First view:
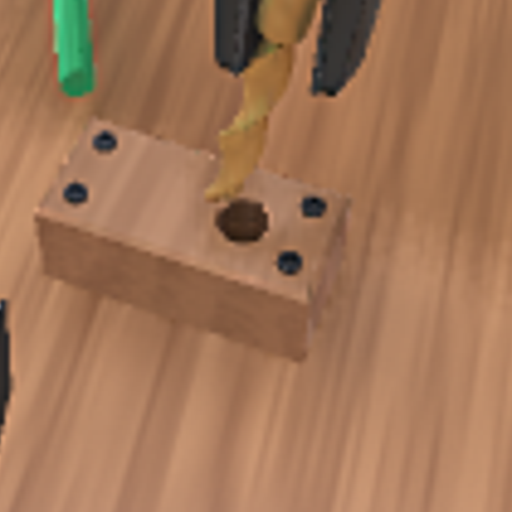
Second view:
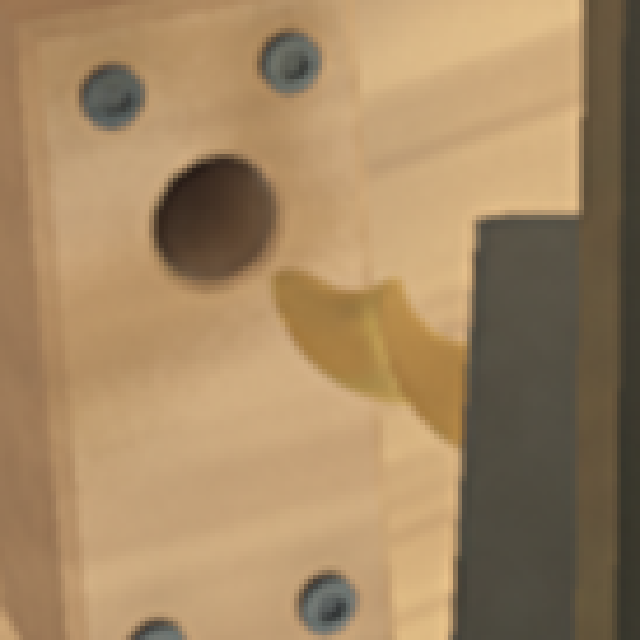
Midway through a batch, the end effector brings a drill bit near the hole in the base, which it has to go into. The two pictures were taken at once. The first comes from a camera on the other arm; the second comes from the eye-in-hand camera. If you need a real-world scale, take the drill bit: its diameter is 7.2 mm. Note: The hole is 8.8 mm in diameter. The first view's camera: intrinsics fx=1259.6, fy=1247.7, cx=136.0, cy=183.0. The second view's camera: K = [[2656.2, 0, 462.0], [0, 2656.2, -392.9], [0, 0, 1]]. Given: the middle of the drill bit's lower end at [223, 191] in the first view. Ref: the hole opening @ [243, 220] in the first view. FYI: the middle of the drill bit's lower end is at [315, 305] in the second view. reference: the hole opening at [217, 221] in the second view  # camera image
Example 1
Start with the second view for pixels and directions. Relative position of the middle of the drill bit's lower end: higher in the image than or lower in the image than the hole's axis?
lower

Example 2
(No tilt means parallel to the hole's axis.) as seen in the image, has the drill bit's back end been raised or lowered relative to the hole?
it's been raised.

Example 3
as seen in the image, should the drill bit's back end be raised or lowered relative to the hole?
it should be lowered.

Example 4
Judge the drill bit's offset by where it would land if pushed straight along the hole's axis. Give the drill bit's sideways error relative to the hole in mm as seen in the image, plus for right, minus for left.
+3.0 mm

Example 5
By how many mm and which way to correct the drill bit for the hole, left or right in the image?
3.0 mm left
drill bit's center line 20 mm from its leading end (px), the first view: [248, 121]
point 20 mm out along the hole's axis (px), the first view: [247, 146]
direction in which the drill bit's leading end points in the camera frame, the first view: [-0.12, 0.53, 0.84]
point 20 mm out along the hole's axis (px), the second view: [328, 329]
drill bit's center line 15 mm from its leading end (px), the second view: [407, 349]
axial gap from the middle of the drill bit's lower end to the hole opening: 10.3 mm
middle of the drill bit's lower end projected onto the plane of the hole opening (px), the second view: [260, 251]
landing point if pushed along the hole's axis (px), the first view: [222, 227]
